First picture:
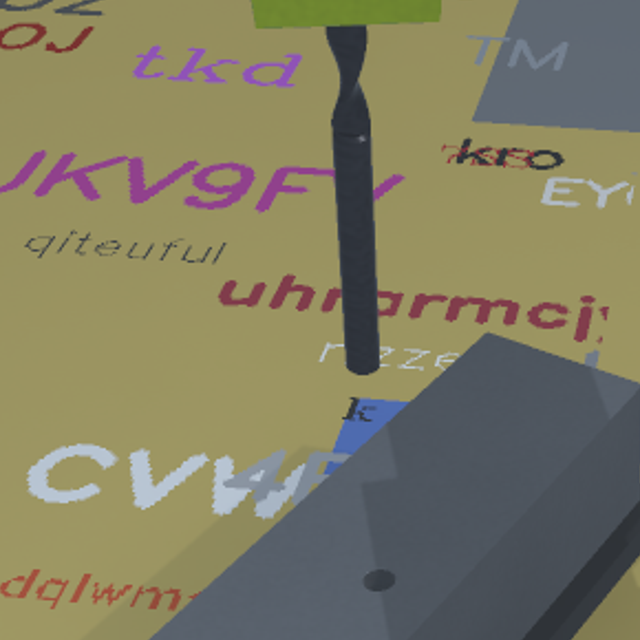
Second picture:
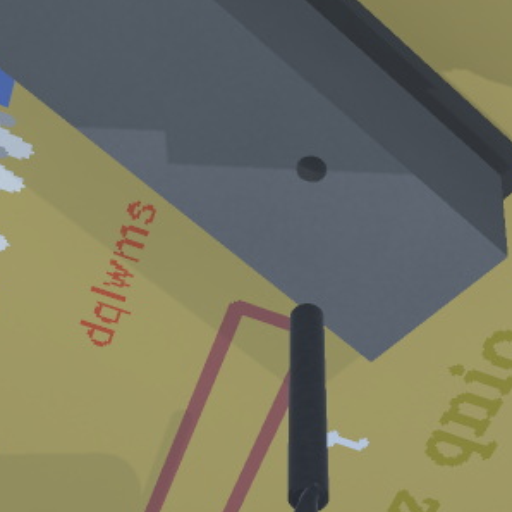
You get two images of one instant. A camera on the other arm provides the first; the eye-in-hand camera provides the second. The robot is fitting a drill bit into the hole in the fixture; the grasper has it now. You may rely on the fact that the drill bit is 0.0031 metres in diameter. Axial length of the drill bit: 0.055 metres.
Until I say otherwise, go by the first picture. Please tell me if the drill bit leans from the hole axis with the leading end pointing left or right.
Left
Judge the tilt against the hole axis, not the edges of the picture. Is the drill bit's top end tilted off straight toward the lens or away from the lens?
Toward the lens, 5 degrees.
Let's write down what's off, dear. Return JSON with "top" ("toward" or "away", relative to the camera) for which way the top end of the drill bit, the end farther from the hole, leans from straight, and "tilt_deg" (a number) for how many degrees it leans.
{"top": "toward", "tilt_deg": 5}
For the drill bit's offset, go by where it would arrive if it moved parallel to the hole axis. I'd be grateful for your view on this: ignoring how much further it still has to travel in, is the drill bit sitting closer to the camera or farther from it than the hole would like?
closer
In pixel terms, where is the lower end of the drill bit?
[363, 366]
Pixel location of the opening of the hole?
[378, 579]
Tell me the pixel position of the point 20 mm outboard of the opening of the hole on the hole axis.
[358, 427]
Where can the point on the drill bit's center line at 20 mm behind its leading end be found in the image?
[353, 178]
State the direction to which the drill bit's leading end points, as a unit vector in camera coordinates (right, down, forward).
[-0.09, 0.68, 0.73]
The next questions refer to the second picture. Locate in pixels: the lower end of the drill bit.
[306, 315]
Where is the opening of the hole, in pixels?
[311, 169]
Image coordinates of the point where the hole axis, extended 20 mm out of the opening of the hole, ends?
[294, 272]
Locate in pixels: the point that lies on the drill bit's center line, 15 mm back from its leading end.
[307, 419]
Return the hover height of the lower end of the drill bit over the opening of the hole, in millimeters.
28.3
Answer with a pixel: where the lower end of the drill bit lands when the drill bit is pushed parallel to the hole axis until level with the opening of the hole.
[328, 162]
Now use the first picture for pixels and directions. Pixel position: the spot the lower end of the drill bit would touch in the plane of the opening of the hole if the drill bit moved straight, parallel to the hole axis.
[391, 590]
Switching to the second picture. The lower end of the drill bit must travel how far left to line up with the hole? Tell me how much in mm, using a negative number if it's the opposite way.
1.8
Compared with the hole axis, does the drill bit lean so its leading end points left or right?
Left
